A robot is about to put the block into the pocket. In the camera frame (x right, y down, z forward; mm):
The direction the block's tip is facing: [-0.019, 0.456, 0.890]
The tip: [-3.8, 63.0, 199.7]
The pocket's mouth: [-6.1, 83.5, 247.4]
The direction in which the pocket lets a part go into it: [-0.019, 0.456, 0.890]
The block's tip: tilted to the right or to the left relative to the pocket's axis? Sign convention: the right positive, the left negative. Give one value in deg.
0.0

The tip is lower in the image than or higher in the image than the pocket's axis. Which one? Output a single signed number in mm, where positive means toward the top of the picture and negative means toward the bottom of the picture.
-3.5

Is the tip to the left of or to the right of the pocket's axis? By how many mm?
1.4 mm right
